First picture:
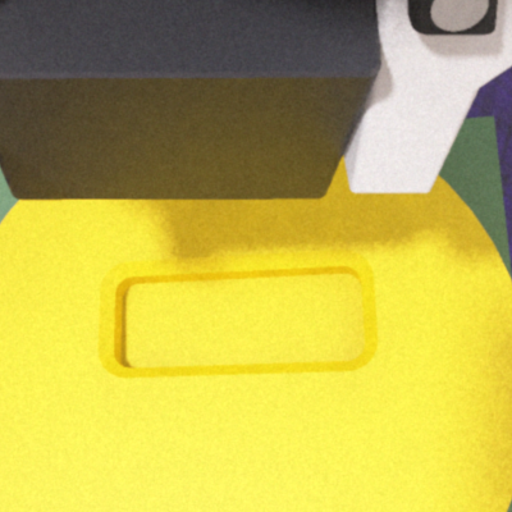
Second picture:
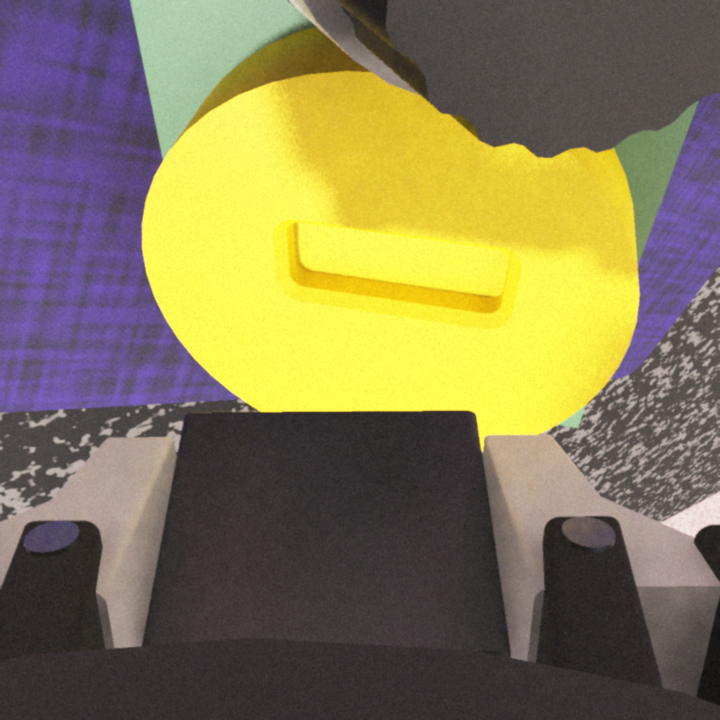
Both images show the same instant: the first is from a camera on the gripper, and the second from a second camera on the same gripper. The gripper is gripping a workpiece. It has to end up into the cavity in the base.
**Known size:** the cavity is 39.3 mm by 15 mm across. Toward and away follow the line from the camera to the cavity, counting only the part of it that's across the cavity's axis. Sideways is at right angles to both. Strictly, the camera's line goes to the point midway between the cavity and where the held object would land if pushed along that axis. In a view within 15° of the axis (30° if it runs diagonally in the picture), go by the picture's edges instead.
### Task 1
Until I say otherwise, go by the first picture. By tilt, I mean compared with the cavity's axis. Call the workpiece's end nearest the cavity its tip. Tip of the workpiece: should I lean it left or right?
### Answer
Right.

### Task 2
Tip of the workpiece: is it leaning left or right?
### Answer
Left.

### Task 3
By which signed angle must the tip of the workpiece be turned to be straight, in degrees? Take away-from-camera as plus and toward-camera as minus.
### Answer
-6.2°

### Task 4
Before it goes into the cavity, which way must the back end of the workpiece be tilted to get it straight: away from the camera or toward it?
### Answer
The back end must be tilted 6.2° away from the camera.

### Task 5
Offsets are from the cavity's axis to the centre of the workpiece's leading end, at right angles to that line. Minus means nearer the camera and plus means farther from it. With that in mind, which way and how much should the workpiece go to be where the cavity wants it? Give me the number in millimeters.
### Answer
-8.2 mm

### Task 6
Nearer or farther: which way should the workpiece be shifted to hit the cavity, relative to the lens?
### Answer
Nearer

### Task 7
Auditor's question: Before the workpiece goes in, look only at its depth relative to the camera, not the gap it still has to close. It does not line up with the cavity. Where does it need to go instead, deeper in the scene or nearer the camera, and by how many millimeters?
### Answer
Nearer the camera, 8.2 mm
